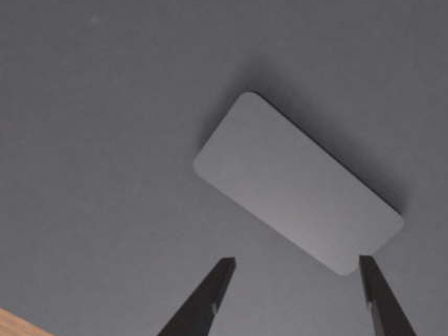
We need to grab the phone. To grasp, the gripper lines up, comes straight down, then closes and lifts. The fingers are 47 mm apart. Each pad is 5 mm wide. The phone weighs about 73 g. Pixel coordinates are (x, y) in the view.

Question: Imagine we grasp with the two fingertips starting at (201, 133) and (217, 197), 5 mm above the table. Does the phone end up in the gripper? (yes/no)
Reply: no
